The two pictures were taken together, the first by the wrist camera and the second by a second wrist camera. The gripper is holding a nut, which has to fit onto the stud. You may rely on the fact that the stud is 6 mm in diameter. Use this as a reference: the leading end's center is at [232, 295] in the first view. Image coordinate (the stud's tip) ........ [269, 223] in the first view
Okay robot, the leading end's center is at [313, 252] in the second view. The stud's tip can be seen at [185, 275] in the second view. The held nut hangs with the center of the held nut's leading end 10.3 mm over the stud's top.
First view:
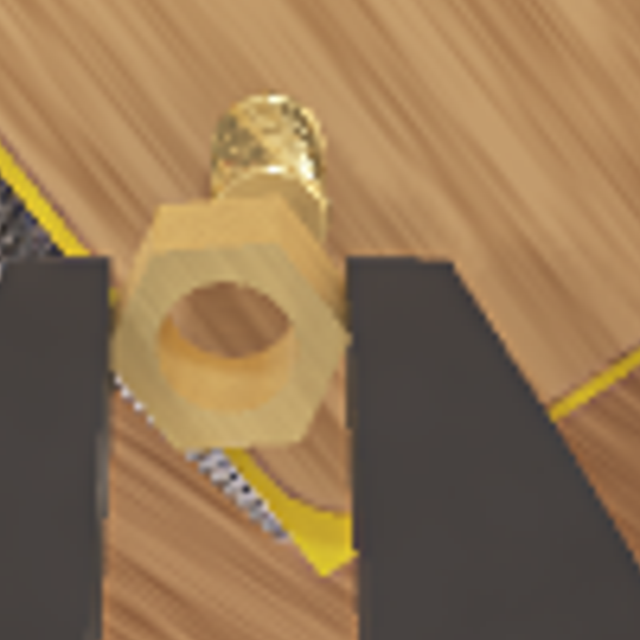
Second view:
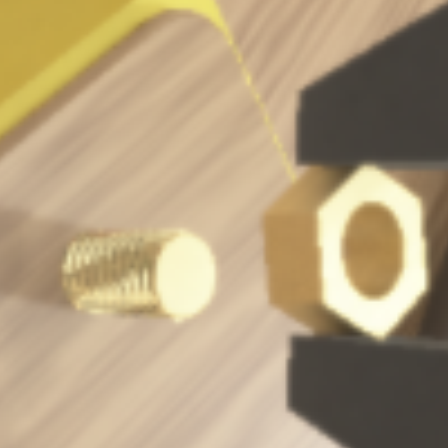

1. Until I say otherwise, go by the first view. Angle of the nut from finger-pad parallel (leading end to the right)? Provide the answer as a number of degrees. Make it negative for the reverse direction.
+3
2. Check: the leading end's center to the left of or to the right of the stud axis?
left
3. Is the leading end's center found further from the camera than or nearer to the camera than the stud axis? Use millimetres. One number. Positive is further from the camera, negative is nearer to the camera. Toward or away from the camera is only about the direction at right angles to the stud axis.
-1.3
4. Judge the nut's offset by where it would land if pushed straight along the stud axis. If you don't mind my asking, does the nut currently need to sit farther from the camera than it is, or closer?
farther
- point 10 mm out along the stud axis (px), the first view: [272, 318]
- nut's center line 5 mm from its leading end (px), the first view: [226, 346]
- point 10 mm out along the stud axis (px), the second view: [294, 281]
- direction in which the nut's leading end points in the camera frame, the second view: [-0.76, 0.03, 0.65]
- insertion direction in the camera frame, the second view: [-0.76, -0.02, 0.65]
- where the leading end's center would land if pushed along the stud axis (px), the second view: [200, 248]
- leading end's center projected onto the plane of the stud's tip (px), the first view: [232, 199]
